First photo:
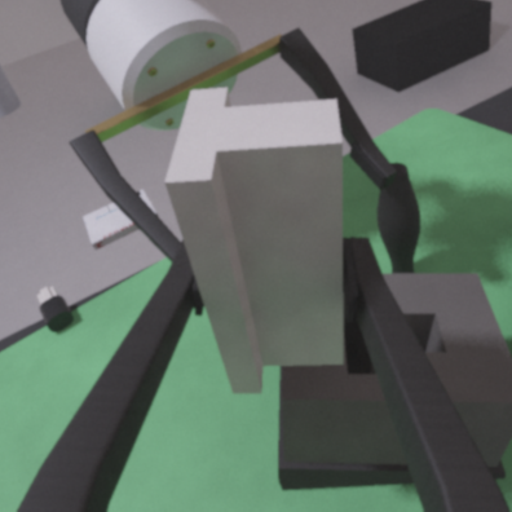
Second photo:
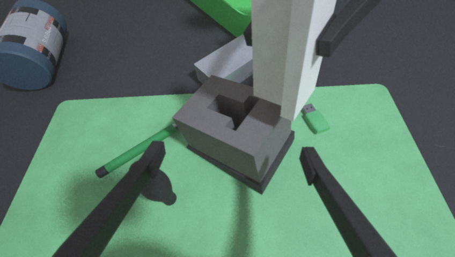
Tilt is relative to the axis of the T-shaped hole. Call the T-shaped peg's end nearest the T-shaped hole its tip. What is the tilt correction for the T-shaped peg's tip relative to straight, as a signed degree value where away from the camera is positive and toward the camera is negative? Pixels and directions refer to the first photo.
-5°
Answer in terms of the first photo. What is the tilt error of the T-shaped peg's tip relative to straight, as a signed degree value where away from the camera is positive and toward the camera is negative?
+5°
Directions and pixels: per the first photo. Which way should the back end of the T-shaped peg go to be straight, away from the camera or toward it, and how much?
Away from the camera, 5 degrees.
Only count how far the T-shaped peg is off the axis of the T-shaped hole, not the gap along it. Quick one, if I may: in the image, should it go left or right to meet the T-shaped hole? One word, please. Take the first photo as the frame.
right
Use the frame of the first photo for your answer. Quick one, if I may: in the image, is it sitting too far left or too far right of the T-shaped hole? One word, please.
left
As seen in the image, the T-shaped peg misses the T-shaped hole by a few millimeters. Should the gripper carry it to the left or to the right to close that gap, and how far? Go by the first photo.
To the right, 38.3 mm
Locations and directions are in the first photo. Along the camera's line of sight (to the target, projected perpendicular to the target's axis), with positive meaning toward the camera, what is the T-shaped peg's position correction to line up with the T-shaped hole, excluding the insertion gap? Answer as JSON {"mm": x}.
{"mm": -22.3}
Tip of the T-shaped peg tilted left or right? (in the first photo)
Right
